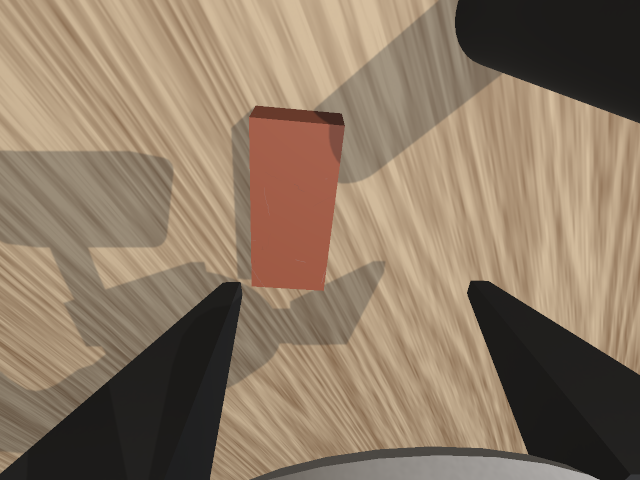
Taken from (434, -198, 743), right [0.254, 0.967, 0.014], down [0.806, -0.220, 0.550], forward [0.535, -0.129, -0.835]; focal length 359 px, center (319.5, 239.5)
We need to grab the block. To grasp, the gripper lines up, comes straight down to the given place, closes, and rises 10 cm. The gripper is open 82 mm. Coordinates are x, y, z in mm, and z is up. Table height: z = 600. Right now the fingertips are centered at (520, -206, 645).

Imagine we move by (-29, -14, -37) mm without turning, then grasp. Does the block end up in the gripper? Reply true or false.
true
